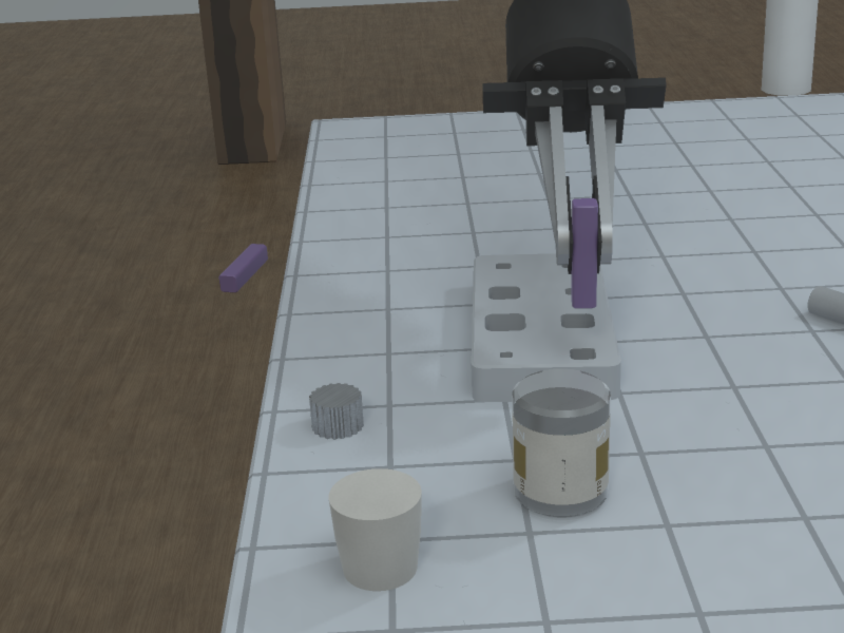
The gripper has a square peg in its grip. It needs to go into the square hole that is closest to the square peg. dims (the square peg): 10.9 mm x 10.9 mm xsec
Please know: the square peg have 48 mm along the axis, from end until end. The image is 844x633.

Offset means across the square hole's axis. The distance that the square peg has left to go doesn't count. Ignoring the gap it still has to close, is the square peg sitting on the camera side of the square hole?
Yes
